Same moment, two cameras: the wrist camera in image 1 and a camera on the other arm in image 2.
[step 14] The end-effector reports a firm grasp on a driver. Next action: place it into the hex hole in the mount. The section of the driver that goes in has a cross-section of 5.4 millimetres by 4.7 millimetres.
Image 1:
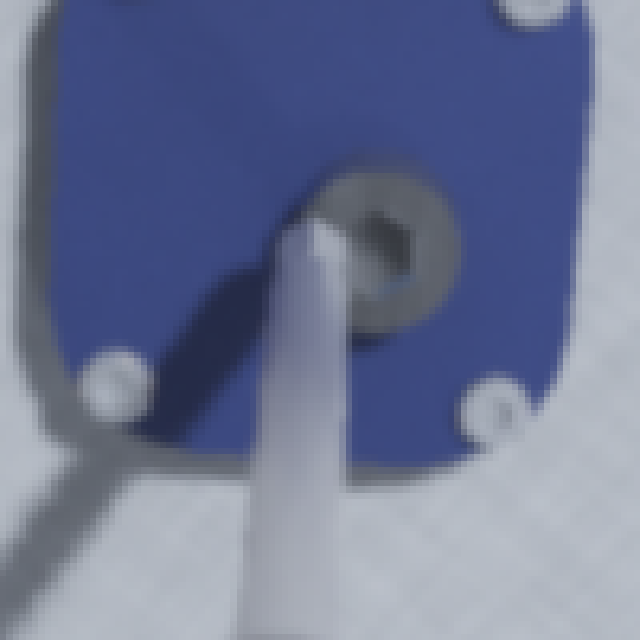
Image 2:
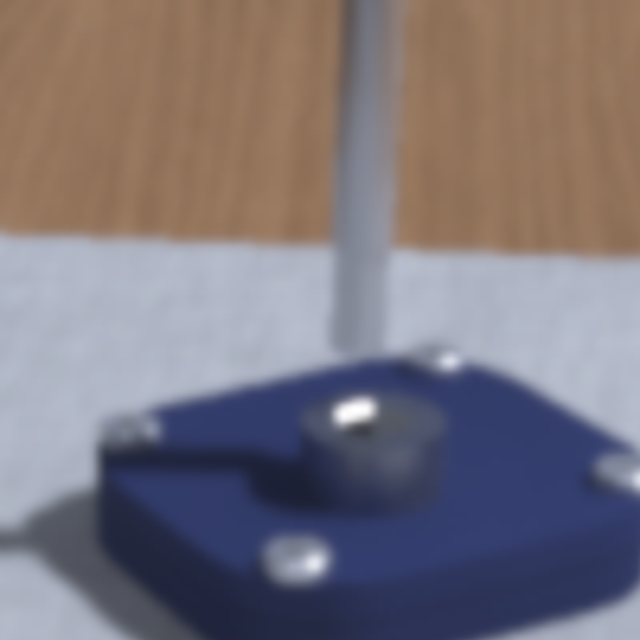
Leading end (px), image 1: (311, 252)
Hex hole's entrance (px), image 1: (376, 252)
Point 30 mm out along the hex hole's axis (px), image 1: (377, 379)
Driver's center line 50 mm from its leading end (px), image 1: (295, 492)
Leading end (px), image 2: (357, 346)
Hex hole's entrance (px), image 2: (373, 420)
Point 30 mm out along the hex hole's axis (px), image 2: (389, 96)
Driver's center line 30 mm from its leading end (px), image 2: (371, 21)
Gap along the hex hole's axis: 5 mm
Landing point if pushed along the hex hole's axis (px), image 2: (354, 398)
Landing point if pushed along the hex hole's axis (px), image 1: (313, 233)
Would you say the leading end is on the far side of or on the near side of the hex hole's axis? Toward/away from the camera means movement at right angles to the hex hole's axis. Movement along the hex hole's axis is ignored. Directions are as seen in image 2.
Far side
